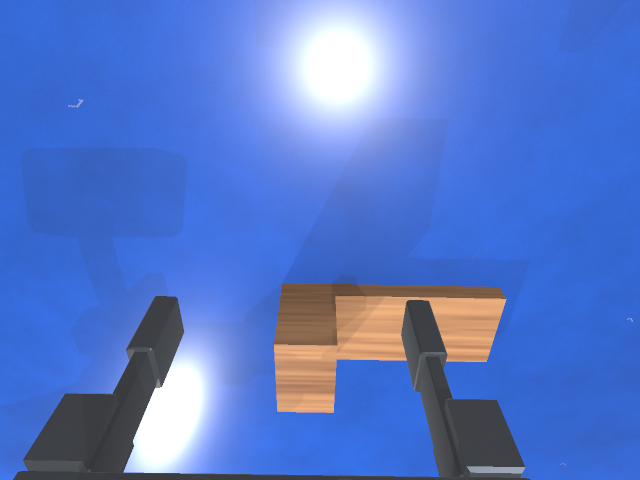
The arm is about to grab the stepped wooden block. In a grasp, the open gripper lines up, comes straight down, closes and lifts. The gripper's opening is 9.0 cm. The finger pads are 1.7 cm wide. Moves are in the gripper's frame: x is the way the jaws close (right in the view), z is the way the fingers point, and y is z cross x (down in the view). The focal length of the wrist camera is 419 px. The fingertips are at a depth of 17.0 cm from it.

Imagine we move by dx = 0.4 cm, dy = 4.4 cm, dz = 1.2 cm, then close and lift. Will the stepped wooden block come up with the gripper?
Yes.

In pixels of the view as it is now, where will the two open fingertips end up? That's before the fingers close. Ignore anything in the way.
(211, 368) and (397, 371)

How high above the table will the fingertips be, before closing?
3.9 cm

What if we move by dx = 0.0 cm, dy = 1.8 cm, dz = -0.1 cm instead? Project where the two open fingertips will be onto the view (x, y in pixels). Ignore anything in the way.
(187, 350) and (398, 353)

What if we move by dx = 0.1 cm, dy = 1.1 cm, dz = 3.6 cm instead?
(207, 283) and (389, 286)
